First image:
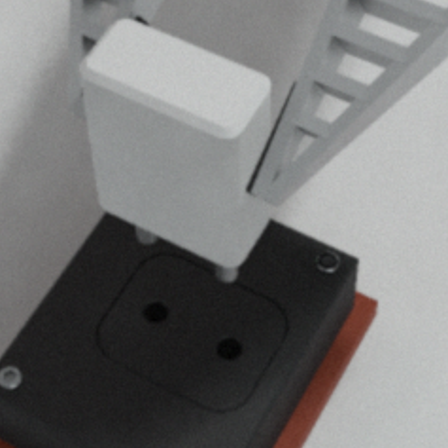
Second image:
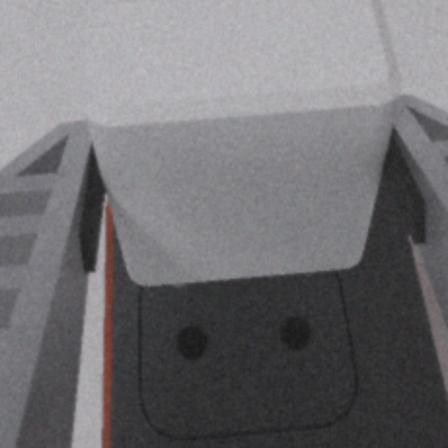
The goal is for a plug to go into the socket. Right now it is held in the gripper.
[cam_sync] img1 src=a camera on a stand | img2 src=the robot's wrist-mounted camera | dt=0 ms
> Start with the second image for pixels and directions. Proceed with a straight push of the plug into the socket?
Yes. It's lined up and straight, so guide it straight in.
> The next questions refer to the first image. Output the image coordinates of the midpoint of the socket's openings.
(192, 329)
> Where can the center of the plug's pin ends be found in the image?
(186, 255)
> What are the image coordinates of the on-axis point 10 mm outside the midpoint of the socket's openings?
(190, 307)
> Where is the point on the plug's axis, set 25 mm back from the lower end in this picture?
(182, 186)
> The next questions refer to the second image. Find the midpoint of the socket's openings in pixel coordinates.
(244, 337)
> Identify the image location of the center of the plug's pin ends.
(242, 269)
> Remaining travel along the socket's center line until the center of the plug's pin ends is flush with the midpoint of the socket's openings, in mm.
31.3 mm
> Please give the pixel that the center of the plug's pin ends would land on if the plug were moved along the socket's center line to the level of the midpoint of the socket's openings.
(244, 337)
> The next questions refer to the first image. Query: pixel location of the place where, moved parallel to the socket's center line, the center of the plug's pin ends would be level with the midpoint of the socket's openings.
(191, 329)
